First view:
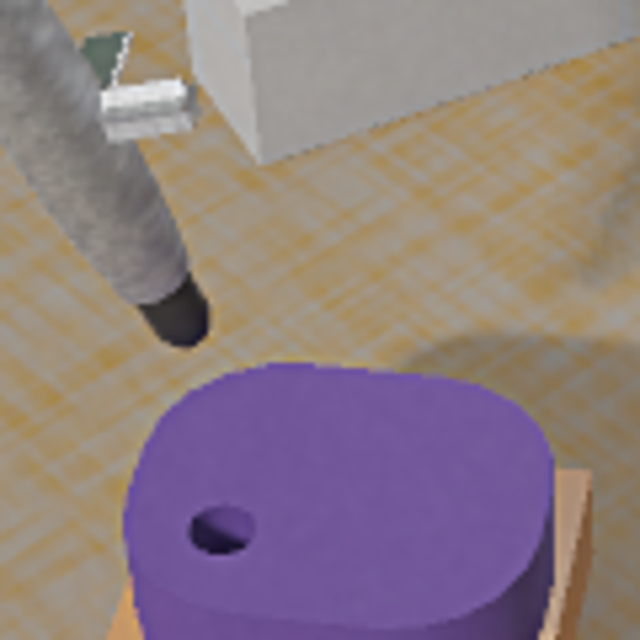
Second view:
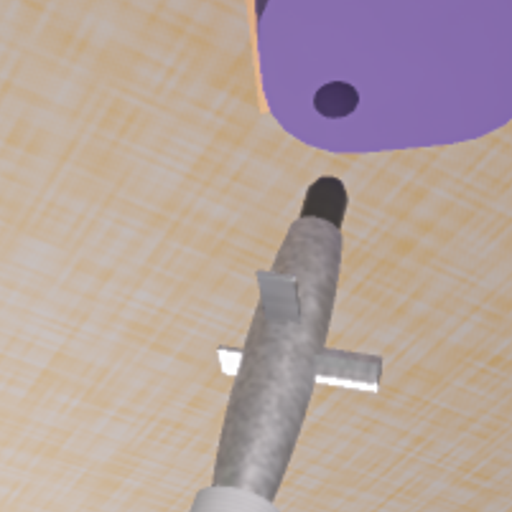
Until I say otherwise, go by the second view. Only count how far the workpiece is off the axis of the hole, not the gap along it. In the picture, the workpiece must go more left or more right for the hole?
More right

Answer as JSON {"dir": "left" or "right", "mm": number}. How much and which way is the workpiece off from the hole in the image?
{"dir": "left", "mm": 1.6}

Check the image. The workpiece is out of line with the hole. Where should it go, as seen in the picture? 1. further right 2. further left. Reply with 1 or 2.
1

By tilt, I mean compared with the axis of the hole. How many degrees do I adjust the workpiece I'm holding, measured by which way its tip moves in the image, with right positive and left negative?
-17.5°

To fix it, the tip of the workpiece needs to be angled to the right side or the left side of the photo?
It needs to be angled to the left side.

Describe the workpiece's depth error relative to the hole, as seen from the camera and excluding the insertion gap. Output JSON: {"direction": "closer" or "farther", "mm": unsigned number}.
{"direction": "closer", "mm": 3.5}

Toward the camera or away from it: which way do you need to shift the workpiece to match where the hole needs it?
Away

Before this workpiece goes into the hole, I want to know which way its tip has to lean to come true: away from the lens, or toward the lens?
Away from the lens
